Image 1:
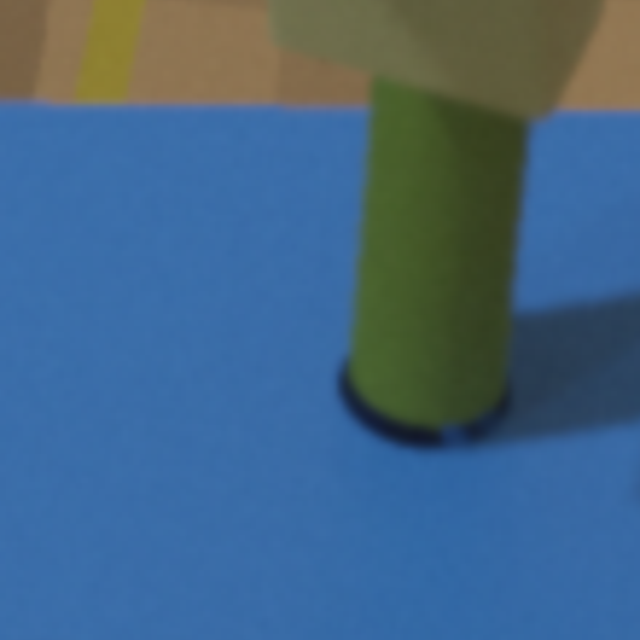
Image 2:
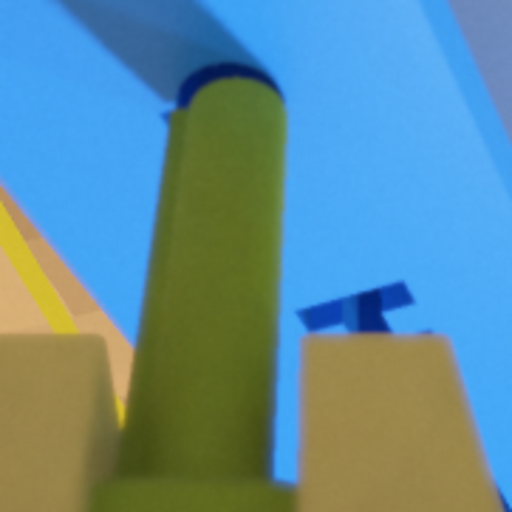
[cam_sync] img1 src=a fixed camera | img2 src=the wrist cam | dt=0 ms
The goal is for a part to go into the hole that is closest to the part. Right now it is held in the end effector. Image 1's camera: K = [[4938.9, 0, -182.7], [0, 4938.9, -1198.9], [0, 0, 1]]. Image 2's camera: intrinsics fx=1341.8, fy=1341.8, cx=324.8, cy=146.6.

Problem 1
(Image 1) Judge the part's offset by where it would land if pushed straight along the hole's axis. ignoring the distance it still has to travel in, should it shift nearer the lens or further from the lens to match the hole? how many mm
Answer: further from the lens, 0.7 mm

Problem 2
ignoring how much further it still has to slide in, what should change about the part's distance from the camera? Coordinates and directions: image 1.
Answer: make it farther

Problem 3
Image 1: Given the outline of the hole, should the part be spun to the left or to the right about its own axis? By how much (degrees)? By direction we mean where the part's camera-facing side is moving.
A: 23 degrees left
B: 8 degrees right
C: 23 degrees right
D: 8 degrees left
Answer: C

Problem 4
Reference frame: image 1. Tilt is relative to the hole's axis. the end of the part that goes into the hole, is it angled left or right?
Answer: left

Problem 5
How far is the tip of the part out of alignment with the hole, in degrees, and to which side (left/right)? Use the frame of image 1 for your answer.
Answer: 2 degrees, left
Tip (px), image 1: [426, 368]
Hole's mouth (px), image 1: [424, 387]
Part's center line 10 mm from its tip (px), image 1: [442, 194]
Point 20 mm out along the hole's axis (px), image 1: [439, 31]
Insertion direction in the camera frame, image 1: [0.02, 0.90, 0.43]
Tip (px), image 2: [238, 118]
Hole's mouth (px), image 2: [230, 105]
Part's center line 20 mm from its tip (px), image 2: [219, 334]
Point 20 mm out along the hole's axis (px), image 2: [212, 323]
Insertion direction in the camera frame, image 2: [0.00, -0.67, 0.74]
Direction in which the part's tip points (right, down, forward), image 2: [0.01, -0.64, 0.77]
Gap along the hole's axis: 1.7 mm
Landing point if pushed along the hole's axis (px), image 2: [239, 102]
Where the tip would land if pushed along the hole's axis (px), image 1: [425, 398]
